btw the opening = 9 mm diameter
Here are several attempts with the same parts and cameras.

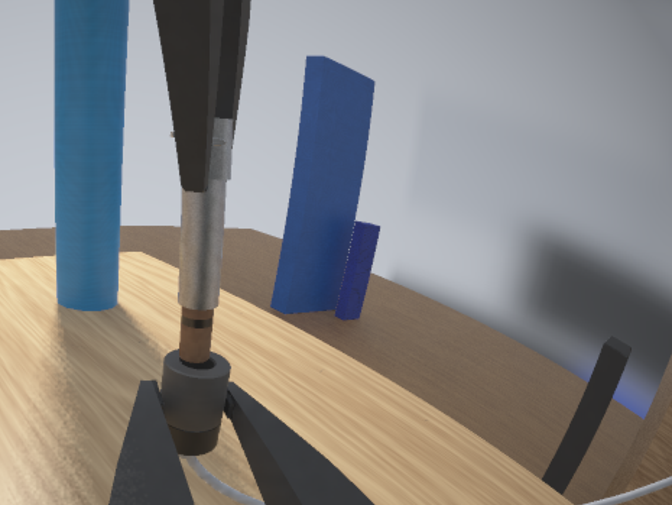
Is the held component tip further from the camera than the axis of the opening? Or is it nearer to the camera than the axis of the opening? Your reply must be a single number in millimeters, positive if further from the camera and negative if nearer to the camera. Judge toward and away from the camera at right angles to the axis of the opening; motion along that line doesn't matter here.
+2.1
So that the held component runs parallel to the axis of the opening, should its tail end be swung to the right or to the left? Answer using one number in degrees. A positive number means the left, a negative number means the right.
-2
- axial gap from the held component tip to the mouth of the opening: 0.4 mm

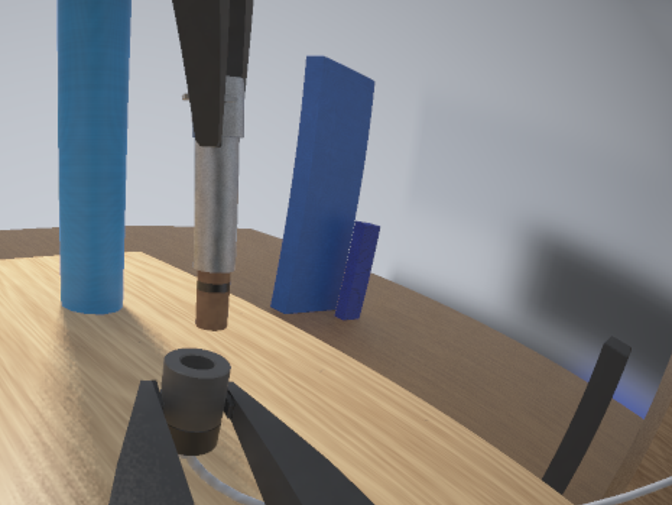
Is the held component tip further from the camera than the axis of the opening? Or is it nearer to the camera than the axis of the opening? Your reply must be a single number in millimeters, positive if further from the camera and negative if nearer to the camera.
+1.2
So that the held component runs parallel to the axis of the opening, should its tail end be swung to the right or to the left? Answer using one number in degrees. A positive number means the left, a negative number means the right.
-4
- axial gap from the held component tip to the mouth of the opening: 9.7 mm

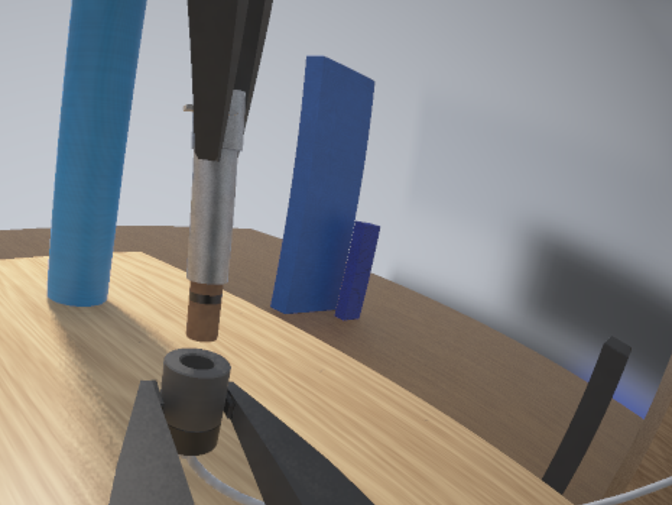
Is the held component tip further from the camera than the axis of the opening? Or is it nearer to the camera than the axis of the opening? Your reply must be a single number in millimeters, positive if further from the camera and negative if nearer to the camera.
+0.1
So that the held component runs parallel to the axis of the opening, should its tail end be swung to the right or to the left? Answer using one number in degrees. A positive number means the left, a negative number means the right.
-1
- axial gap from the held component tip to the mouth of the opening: 6.8 mm

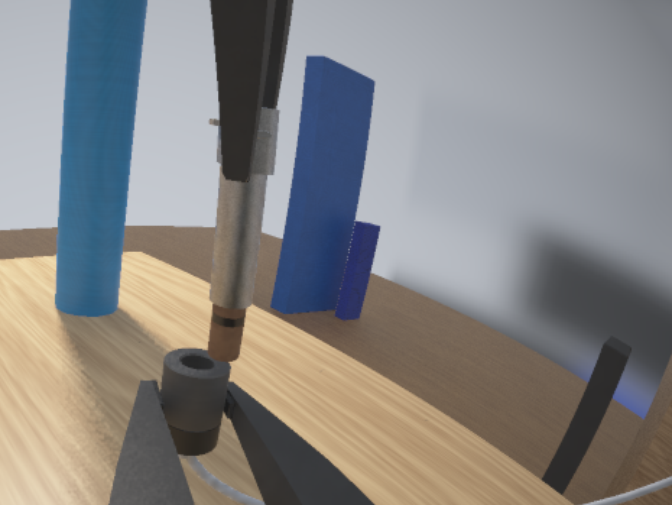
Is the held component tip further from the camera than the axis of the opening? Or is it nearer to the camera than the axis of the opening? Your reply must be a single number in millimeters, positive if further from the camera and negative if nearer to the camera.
-1.8
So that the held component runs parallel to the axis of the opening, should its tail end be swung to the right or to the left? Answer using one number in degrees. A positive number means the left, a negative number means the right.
-1
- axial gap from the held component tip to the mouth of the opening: 3.9 mm

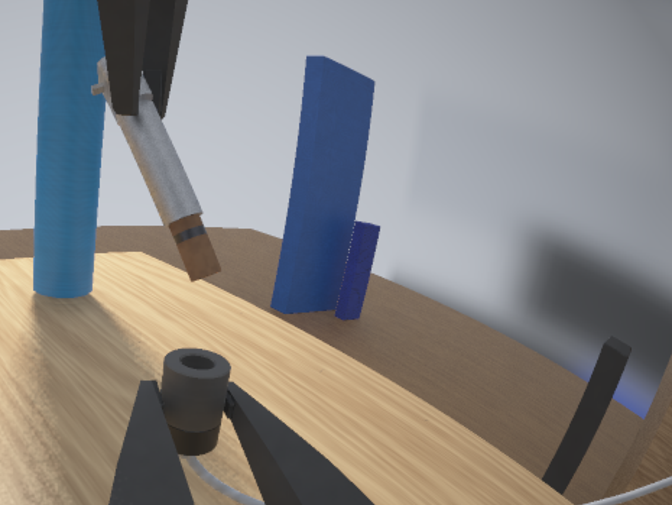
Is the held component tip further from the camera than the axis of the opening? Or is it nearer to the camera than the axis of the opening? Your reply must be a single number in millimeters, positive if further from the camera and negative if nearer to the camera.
+1.3
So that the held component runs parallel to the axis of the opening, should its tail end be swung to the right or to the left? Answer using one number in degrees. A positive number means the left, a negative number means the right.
-28
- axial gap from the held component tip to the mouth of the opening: 22.3 mm

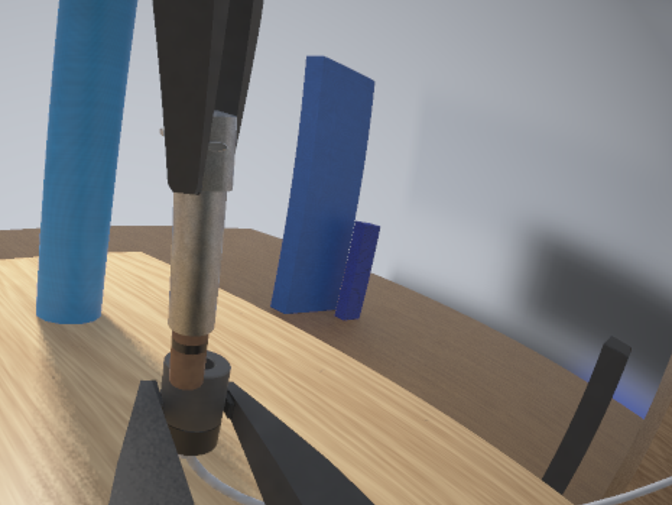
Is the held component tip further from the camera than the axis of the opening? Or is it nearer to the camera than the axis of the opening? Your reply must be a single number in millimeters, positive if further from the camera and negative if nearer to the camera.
-13.1
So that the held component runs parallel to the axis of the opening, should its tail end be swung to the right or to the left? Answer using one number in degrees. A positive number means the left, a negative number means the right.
-1
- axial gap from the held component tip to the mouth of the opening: 0.7 mm

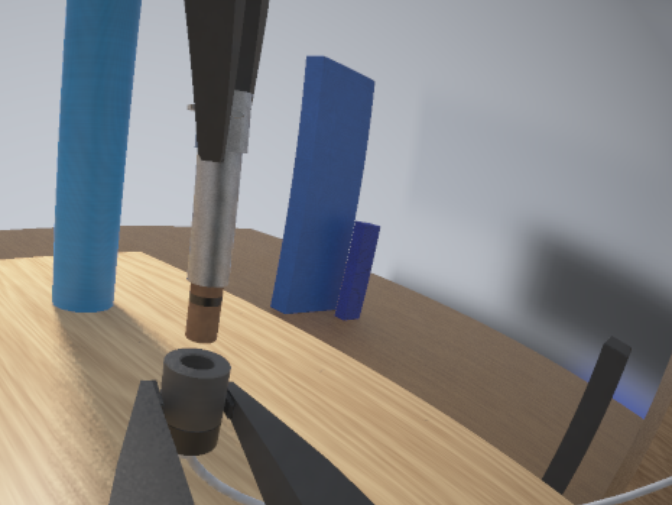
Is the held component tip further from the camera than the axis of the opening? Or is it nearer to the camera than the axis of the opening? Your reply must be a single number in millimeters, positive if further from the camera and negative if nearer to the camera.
0.0
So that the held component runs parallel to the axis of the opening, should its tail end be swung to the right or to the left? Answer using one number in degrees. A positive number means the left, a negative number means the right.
0
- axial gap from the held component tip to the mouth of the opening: 6.6 mm

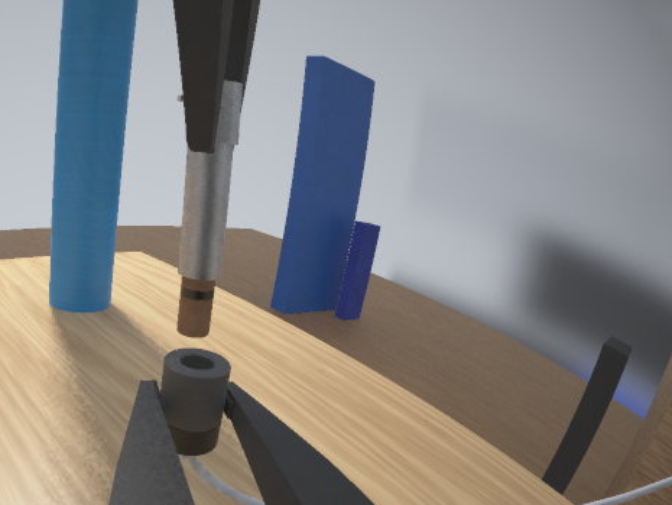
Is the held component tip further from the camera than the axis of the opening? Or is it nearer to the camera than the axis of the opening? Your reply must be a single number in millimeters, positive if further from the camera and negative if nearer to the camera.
-1.3
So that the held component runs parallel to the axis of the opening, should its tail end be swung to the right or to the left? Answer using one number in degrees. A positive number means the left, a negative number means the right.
0
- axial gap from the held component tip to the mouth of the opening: 8.4 mm
